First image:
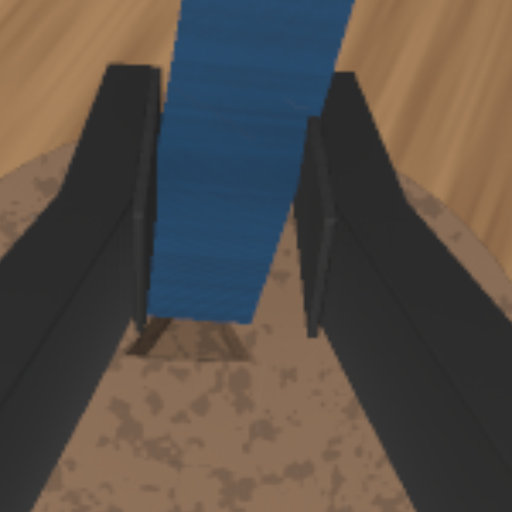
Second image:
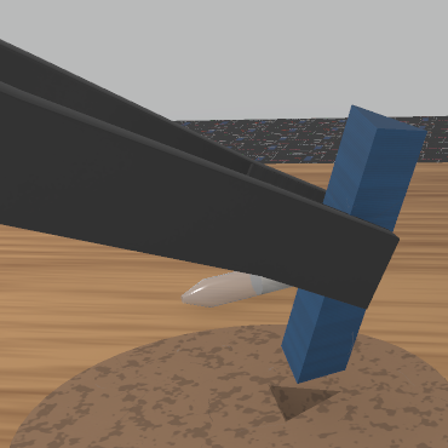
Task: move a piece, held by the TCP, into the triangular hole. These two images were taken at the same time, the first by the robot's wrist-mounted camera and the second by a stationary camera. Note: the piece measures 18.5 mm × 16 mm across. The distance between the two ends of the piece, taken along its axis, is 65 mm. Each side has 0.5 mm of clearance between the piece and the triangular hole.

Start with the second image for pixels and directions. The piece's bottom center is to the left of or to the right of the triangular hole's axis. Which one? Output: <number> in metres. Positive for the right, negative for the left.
0.0028

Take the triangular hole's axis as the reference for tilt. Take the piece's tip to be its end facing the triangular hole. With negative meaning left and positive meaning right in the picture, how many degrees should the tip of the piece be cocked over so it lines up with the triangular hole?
19°
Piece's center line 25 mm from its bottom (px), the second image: [334, 281]
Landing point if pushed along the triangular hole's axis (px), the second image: [310, 395]
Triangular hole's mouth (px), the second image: [299, 397]
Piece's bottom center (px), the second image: [308, 366]

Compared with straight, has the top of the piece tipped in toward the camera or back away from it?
It has tipped 4 degrees in toward the camera.

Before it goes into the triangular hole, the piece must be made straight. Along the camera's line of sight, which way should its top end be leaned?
Away from the camera
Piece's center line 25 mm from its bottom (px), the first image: [216, 189]
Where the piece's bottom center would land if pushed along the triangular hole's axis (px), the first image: [191, 307]
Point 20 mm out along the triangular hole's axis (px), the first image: [189, 287]
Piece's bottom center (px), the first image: [191, 292]
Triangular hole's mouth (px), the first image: [190, 323]

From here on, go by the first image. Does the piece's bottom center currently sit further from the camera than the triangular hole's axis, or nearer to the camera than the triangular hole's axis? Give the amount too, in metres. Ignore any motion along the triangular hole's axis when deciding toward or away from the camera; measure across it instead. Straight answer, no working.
Further, 0.0028 m

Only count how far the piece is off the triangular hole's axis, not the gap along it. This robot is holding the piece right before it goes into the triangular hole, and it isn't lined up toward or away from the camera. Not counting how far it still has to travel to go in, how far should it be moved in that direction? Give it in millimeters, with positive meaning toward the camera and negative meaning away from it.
+2.8 mm

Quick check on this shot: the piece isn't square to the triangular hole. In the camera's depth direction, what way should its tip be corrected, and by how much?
Away from the camera, 17°

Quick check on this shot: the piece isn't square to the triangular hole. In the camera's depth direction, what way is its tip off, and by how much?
Toward the camera, 17°
